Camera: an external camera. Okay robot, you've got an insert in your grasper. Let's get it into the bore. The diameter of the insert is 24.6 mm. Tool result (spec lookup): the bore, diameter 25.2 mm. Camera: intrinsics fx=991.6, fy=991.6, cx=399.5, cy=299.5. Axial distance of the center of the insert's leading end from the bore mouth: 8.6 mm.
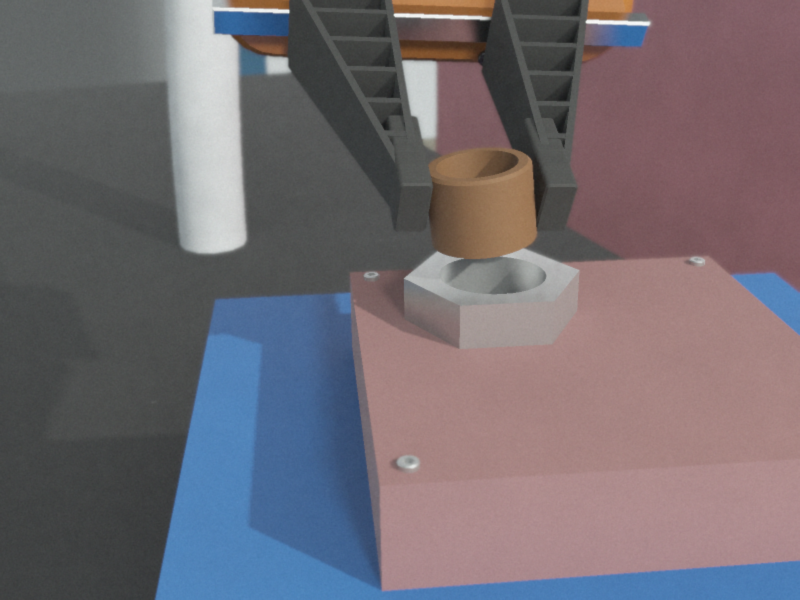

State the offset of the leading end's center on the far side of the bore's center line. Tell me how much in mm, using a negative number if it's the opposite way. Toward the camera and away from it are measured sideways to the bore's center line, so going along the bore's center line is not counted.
1.6
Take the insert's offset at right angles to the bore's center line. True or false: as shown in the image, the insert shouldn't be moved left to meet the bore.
True
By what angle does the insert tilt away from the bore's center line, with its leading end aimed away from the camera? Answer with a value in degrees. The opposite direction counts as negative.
4
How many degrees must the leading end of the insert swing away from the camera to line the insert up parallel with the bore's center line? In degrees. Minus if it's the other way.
-4
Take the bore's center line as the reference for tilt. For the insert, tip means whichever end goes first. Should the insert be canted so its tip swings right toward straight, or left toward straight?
Left
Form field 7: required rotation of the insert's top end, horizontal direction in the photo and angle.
Right, 6°
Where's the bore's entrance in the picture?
(492, 274)
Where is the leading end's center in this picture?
(484, 237)
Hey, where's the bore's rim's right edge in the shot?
(546, 275)
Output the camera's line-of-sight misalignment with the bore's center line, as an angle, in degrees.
69
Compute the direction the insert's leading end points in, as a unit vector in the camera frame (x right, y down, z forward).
[0.12, 0.89, 0.44]
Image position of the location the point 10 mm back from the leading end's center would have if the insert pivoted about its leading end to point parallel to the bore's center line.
(484, 195)
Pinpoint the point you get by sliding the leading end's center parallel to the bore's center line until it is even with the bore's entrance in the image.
(483, 271)
